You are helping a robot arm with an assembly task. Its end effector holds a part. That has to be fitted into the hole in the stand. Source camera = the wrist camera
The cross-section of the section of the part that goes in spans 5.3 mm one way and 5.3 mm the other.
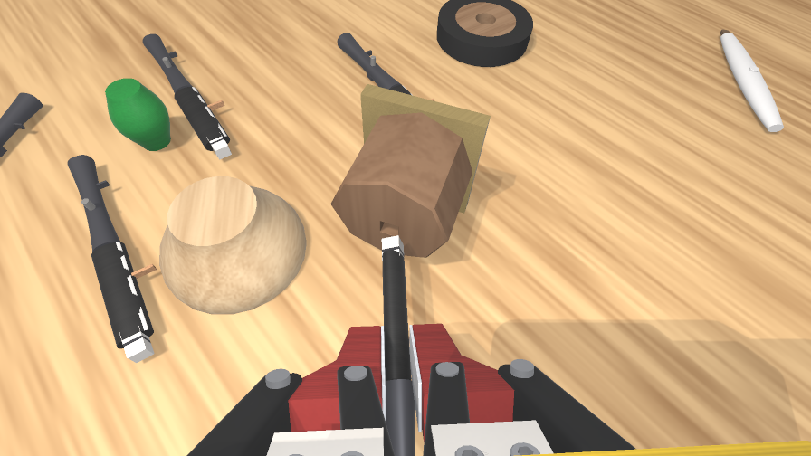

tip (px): (392, 241)
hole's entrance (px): (389, 229)
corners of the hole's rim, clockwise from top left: (379, 220), (398, 226), (398, 237), (380, 231)
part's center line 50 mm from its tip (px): (399, 416)
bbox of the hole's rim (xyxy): [379, 220, 398, 237]
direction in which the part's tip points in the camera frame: [-0.05, -0.83, 0.56]
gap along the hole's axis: 3.9 mm
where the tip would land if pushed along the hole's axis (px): (397, 231)

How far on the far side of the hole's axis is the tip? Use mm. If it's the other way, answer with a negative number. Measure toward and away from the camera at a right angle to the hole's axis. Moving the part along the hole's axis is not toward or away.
-1.0

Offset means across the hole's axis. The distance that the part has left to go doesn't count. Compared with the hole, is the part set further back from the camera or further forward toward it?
Further forward

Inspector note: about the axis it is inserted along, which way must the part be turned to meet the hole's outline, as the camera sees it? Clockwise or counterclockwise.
clockwise

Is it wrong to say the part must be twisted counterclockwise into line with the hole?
Yes

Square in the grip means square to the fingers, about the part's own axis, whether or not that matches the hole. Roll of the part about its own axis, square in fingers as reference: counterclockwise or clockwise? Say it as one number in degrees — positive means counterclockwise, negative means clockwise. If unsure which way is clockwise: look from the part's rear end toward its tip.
18

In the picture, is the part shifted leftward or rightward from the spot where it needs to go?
It's shifted rightward.

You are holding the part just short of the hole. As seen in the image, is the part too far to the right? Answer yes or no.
Yes

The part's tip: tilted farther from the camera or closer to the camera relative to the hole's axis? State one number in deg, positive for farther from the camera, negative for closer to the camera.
6

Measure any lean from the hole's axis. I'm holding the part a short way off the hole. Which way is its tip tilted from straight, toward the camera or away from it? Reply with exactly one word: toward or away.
away

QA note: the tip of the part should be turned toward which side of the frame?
Right

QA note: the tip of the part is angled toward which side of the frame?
Left
